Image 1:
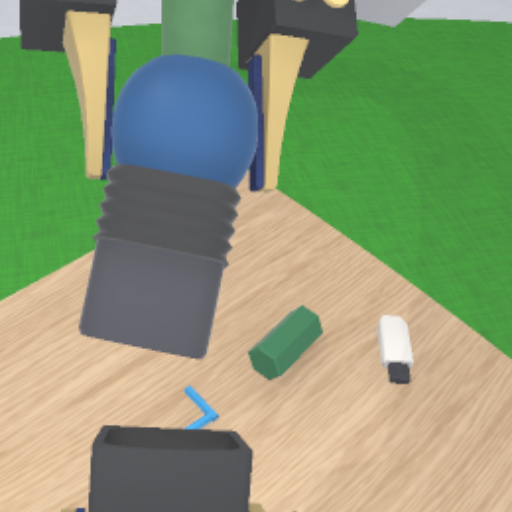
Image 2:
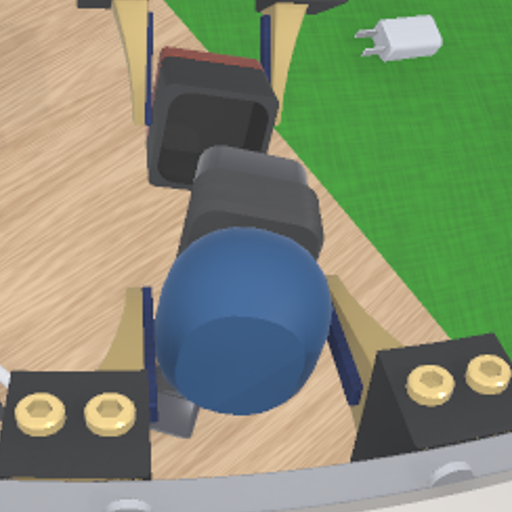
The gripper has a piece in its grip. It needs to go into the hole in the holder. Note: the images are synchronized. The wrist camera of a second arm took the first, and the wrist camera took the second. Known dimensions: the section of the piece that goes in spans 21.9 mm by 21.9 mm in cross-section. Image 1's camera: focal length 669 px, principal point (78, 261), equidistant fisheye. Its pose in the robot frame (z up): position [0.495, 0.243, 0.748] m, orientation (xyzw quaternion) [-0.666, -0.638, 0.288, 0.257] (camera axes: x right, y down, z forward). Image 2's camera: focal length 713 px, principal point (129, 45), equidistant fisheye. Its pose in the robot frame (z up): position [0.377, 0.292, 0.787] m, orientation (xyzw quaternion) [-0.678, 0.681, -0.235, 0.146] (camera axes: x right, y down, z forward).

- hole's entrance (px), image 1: (171, 438)
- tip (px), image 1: (142, 346)
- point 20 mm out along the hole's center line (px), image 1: (176, 321)
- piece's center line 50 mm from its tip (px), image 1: (194, 80)
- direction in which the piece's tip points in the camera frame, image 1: [-0.21, 0.97, -0.08]
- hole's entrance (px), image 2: (212, 143)
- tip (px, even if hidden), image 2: (245, 197)
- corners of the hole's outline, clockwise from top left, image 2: (171, 90), (272, 103), (250, 191), (154, 180)
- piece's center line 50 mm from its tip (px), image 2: (239, 366)
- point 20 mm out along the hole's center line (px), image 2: (224, 190)
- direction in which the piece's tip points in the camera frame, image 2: [0.15, -0.30, 0.94]
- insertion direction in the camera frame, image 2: [0.00, -0.33, 0.94]
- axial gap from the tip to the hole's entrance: 15.4 mm
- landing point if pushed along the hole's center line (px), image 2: (235, 160)
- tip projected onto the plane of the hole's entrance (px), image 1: (137, 433)

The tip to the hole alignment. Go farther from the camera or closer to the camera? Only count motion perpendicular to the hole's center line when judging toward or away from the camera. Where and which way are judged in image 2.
closer

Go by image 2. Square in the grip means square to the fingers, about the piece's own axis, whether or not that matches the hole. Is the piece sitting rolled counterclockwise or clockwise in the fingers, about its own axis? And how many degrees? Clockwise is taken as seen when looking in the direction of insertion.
clockwise, 11.3°

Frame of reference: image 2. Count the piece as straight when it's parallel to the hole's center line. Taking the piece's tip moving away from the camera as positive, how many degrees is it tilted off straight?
4.1°

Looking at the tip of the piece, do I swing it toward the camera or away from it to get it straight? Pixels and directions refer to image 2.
Toward
